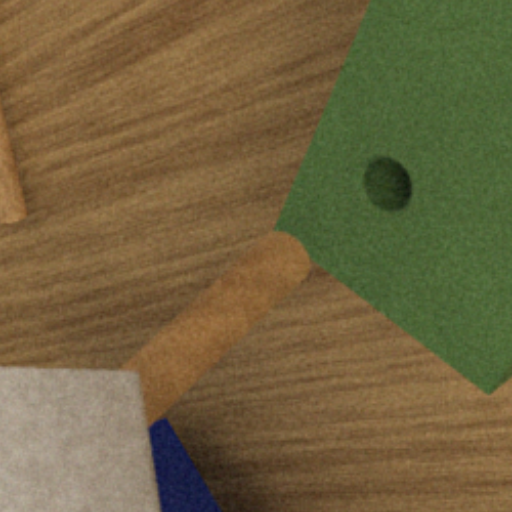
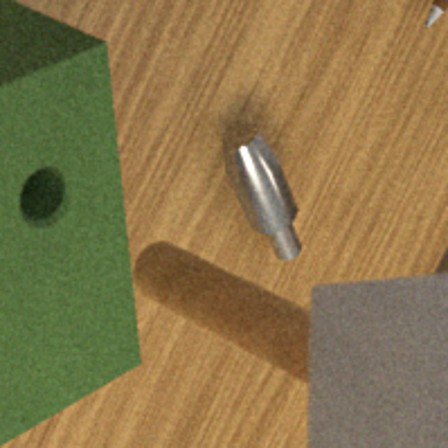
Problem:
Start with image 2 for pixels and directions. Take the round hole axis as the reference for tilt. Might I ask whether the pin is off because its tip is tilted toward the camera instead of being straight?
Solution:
No
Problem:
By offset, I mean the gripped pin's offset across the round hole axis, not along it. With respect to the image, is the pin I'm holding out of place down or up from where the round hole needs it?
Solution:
down
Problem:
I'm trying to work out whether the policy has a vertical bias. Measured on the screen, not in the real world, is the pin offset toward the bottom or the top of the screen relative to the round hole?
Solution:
Bottom
